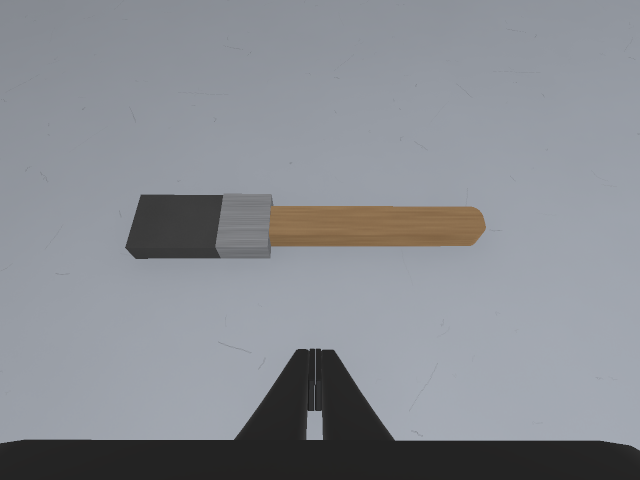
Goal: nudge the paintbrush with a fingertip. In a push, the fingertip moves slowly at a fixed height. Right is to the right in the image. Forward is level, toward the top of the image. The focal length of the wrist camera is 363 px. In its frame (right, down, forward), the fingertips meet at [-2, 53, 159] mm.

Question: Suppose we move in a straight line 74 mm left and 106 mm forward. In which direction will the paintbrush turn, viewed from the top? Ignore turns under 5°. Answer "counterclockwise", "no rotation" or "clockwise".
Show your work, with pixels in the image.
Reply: The push goes from [315, 361] to [187, 171].
In the image, it goes mostly up.
The center of mass is at [286, 226].
The push's line passes left of the center of mass.
Pushing up, left of the center of mass, turns it clockwise.
Answer: clockwise
